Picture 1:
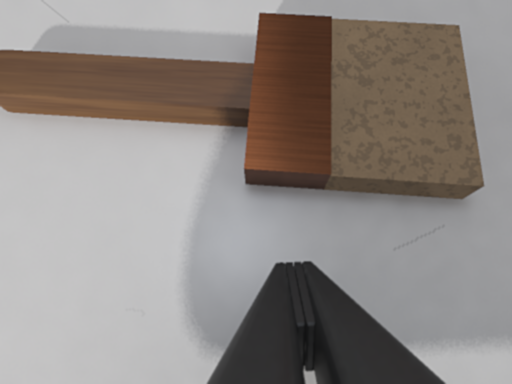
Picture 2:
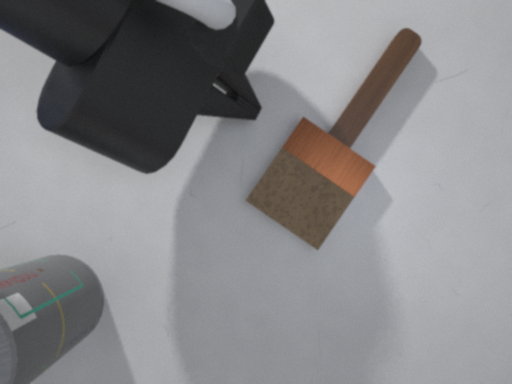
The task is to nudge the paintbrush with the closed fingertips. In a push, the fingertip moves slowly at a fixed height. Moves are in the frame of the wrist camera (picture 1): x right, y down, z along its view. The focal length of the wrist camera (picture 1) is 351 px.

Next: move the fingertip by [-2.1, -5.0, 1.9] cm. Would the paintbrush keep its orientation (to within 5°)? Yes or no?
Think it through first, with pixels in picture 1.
The push goes from [293, 283] to [226, 120].
In picture 1, it goes mostly up.
The center of mass is at [276, 97].
The push's line passes left of the center of mass.
Pushing up, left of the center of mass, turns it clockwise.
Answer: No

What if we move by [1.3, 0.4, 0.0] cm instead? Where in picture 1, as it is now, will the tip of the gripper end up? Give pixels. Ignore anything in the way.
[340, 296]
